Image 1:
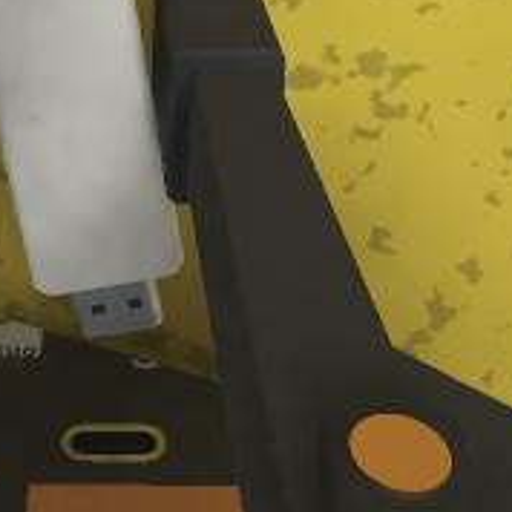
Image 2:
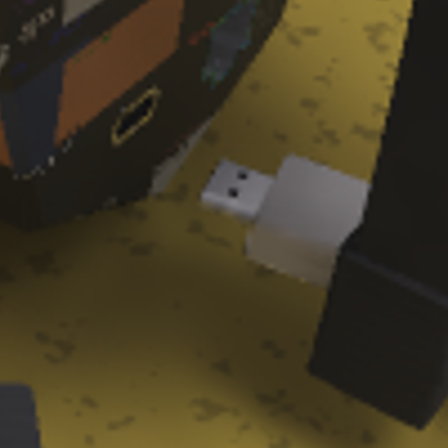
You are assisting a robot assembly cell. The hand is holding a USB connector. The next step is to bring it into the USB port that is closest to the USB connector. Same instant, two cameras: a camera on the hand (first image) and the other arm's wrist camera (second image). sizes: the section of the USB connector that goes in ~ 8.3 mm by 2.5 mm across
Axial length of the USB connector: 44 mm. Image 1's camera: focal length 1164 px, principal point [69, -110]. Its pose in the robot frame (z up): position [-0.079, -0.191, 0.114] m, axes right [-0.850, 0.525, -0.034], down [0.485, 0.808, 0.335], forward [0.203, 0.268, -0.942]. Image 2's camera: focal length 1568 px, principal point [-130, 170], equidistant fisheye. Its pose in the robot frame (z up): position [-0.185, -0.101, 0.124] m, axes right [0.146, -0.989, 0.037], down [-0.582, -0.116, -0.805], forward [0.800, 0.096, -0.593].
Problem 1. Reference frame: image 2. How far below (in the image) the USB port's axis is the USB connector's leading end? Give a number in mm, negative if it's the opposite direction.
3.5
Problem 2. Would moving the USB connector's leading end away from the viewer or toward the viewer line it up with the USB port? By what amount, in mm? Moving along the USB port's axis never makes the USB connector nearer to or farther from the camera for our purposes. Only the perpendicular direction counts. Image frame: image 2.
toward, 1.3 mm
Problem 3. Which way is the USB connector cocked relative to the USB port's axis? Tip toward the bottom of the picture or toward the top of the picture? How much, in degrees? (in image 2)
down, 4°
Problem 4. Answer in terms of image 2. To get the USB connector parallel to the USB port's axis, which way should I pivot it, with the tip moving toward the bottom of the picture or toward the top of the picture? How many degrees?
up, 4°
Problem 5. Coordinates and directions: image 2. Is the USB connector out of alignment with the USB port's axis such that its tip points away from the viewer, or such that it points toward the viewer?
toward
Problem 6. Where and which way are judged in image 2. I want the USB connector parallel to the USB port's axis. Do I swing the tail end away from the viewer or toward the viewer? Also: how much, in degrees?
toward, 9°
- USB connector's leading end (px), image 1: [122, 326]
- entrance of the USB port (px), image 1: [113, 443]
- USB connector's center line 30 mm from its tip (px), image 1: [63, 54]
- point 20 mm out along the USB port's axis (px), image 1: [110, 276]
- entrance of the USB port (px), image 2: [135, 115]
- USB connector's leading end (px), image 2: [209, 182]
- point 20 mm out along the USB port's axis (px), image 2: [286, 183]
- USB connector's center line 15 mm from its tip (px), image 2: [330, 229]
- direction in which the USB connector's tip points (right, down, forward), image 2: [-0.87, -0.35, 0.34]
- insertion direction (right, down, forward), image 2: [-0.78, -0.39, 0.49]
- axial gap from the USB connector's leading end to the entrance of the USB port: 11.2 mm
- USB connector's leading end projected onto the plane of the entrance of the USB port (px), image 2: [127, 144]
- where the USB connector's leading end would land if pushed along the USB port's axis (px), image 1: [123, 415]
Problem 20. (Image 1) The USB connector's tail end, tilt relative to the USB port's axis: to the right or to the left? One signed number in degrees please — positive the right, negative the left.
-10
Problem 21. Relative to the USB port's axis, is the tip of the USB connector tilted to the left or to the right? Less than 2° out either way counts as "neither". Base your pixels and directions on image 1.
right
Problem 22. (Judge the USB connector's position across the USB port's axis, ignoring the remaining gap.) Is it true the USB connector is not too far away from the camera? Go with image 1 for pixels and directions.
No
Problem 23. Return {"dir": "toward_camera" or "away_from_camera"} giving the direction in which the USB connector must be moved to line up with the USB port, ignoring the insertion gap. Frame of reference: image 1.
{"dir": "toward_camera"}
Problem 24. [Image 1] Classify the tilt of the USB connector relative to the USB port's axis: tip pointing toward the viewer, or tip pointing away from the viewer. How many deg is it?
toward, 3°
